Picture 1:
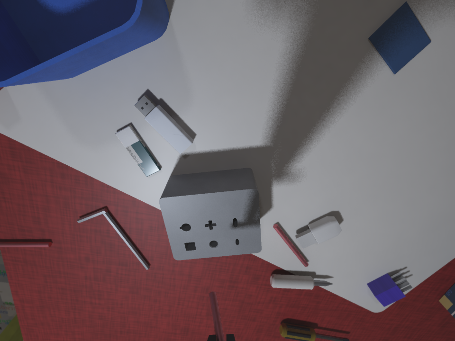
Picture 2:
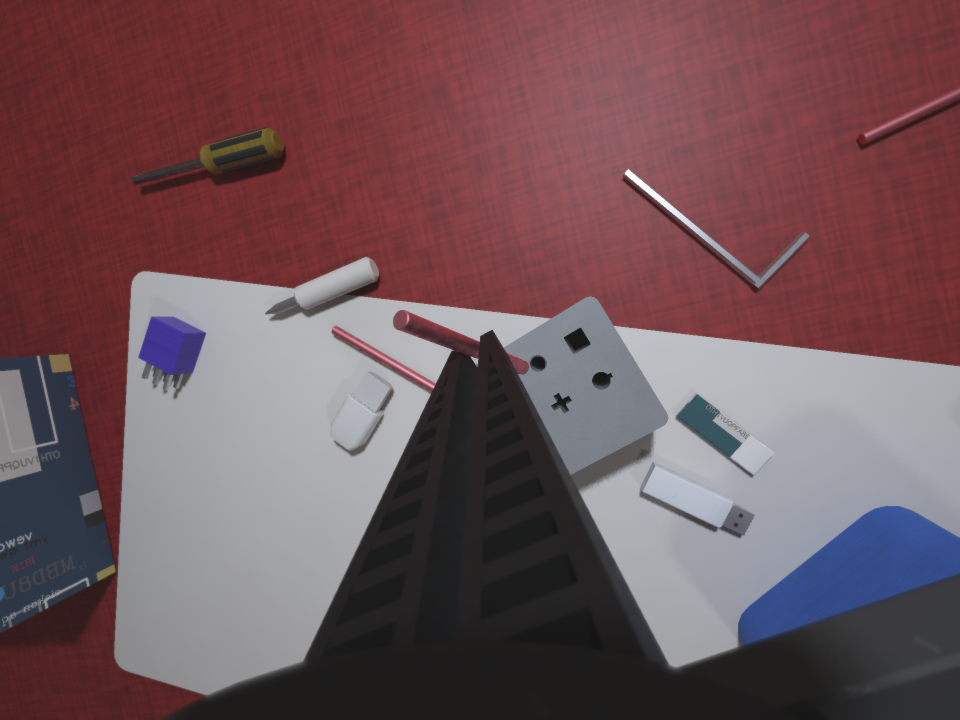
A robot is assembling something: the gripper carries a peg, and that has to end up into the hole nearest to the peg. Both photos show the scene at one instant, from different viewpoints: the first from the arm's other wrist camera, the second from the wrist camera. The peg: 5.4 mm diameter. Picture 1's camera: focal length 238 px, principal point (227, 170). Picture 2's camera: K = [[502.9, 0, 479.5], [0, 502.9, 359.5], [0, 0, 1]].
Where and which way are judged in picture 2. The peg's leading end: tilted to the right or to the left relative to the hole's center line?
right

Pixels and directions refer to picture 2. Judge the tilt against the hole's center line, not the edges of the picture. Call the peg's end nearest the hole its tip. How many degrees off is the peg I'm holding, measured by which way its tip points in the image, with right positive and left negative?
20°

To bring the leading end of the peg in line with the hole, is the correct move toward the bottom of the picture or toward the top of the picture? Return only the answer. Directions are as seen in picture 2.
down

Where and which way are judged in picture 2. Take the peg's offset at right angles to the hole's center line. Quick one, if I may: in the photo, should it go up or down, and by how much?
Down, 2.4 mm

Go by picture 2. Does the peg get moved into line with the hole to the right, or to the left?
right

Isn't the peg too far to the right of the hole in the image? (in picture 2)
No

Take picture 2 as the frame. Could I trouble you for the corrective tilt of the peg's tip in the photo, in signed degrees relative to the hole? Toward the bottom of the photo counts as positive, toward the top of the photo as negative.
-15°

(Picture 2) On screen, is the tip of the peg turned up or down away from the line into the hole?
down

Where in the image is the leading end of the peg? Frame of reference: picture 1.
(212, 292)

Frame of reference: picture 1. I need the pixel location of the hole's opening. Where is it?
(213, 244)

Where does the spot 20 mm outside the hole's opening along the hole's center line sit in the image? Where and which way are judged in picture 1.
(213, 261)

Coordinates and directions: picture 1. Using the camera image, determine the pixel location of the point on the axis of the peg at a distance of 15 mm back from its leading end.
(216, 316)

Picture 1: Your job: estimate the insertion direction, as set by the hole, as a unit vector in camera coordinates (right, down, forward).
[-0.02, -0.42, 0.91]

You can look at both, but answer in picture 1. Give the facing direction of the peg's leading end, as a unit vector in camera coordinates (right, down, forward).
[-0.22, -0.72, 0.65]

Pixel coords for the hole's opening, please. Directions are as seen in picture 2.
(537, 364)

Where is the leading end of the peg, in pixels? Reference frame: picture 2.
(522, 367)

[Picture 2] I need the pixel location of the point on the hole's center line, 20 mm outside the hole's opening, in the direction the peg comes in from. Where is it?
(533, 368)

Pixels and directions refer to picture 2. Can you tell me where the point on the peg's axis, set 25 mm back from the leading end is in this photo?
(488, 354)

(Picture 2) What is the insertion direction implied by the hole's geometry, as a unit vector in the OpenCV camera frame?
[0.21, -0.07, 0.98]

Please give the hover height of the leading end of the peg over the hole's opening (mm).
45.4

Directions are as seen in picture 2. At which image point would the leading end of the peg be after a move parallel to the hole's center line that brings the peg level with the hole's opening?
(534, 358)

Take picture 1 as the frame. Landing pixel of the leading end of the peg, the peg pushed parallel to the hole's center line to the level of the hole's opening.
(214, 246)
